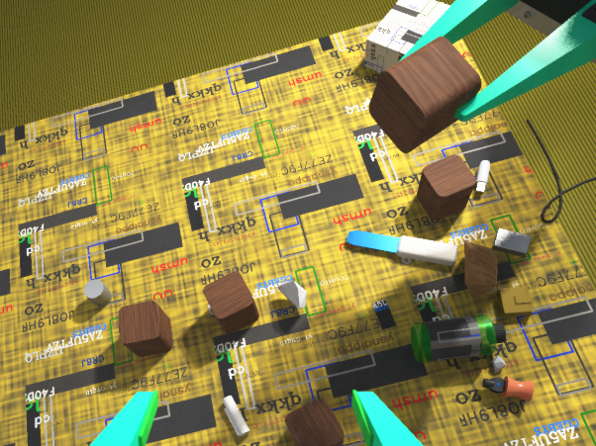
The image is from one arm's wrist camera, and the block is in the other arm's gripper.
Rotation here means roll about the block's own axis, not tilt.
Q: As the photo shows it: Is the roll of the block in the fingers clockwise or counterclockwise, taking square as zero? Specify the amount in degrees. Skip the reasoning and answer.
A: Clockwise, 13 degrees

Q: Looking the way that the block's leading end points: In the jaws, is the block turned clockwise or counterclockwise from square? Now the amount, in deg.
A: Counterclockwise, 13 degrees
